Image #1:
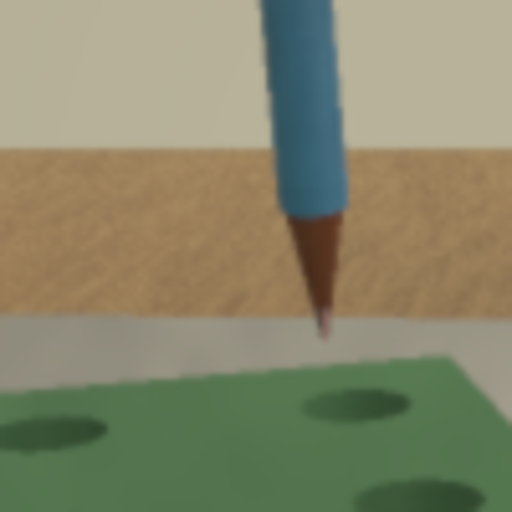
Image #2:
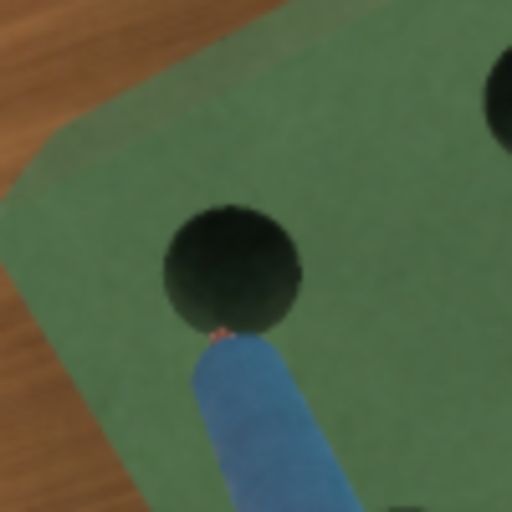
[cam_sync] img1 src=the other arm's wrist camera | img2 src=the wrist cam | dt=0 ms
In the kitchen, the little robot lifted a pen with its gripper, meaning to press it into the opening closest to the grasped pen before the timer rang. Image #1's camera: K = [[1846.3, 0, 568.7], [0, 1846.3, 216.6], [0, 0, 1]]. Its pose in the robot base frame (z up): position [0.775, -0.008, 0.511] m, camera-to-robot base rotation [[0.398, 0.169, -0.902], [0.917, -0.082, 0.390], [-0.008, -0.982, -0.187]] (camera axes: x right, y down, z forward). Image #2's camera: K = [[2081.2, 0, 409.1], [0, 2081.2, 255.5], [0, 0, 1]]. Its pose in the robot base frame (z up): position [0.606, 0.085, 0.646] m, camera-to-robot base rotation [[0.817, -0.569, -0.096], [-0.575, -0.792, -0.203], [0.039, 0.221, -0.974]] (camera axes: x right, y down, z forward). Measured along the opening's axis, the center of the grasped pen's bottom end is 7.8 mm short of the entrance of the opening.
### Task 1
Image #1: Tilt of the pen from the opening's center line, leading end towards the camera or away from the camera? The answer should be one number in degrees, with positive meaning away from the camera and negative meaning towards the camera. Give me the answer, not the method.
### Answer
9
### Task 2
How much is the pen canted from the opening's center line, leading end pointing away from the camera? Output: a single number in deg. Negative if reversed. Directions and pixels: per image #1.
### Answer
9
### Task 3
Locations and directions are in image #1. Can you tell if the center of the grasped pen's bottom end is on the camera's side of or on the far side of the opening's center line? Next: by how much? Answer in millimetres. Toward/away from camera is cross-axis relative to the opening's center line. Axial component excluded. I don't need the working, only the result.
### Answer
2.2 mm to the far side
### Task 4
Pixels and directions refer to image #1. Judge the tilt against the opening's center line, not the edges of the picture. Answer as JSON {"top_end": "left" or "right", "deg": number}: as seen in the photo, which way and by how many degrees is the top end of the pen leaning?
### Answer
{"top_end": "left", "deg": 3}
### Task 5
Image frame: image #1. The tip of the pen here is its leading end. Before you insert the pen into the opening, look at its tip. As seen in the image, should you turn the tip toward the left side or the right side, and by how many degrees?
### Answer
The left side, 3 degrees
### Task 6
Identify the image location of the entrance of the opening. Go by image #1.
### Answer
x=355, y=405
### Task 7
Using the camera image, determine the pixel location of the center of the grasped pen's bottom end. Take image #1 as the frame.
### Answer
x=325, y=338
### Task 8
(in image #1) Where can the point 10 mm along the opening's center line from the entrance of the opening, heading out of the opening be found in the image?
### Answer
x=353, y=323
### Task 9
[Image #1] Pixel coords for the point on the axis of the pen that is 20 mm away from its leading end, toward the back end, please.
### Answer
x=311, y=178
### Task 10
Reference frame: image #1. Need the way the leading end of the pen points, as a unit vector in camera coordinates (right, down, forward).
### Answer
[0.03, 0.94, 0.34]
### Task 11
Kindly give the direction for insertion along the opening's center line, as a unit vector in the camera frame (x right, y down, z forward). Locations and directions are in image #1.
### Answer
[0.01, 0.98, 0.19]
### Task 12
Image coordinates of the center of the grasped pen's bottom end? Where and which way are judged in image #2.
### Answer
x=218, y=332
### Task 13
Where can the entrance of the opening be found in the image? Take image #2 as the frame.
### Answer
x=232, y=273
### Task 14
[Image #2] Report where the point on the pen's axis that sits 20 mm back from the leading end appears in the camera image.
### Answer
x=244, y=390
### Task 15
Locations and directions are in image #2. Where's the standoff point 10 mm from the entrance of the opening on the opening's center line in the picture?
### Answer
x=227, y=298
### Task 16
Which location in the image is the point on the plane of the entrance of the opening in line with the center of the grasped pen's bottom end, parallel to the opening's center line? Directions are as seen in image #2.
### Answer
x=222, y=311
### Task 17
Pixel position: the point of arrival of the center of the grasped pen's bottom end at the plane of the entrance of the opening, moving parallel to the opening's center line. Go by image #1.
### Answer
x=327, y=401
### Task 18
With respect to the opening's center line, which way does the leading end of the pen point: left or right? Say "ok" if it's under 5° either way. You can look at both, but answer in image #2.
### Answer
Left
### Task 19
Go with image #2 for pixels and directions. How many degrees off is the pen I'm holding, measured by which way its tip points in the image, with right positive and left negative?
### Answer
-9°
